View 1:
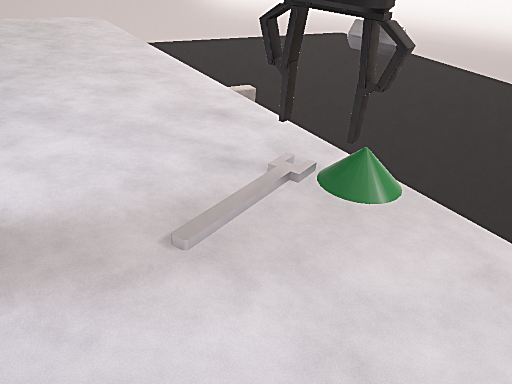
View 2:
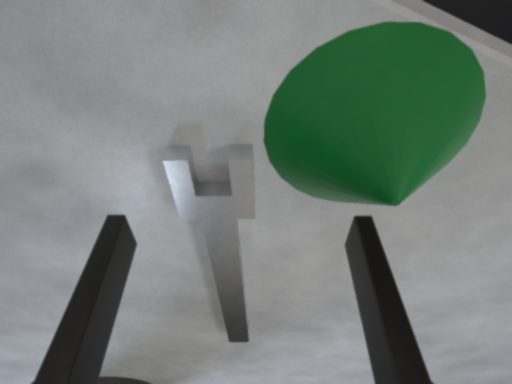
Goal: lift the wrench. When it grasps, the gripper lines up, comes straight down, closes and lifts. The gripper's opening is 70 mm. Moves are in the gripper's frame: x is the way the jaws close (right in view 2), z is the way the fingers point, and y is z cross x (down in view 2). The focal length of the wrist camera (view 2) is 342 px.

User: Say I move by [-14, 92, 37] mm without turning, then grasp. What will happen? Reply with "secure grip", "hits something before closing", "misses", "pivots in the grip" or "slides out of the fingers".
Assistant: secure grip

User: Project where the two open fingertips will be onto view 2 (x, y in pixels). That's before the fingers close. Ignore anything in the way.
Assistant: [163, 275] and [281, 275]

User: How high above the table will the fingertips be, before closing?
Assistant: 6 mm

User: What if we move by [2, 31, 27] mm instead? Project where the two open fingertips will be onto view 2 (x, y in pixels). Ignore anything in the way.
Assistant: [169, 223] and [328, 224]

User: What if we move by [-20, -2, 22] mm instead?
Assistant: [88, 176] and [283, 177]

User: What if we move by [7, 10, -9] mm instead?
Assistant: [153, 271] and [367, 271]
